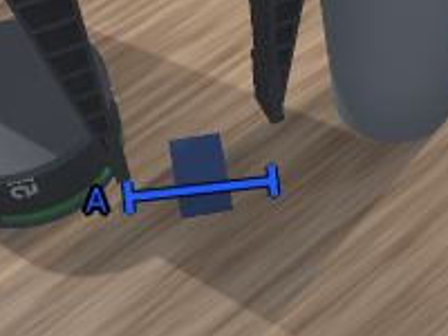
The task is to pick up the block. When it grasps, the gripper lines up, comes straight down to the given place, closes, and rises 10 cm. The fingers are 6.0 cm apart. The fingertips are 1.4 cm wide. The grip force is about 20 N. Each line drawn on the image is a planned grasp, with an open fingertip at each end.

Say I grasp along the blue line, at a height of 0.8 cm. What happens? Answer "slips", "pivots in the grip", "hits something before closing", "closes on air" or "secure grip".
secure grip
